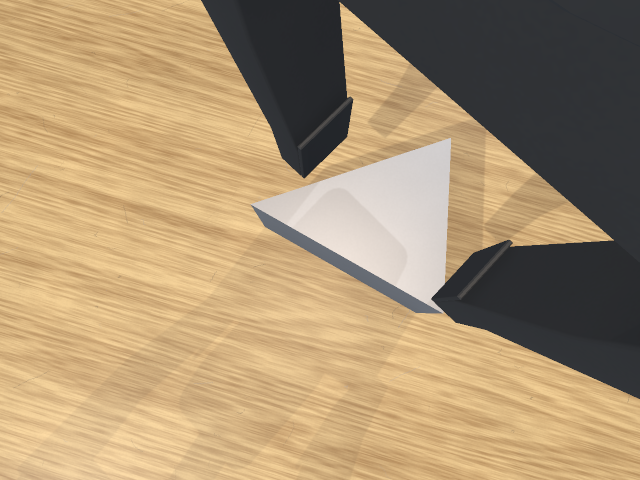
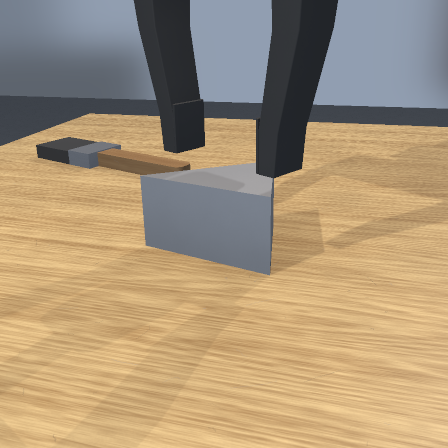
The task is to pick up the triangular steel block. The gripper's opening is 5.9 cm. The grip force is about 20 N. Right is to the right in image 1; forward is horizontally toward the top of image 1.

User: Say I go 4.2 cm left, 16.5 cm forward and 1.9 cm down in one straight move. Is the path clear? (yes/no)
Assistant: yes
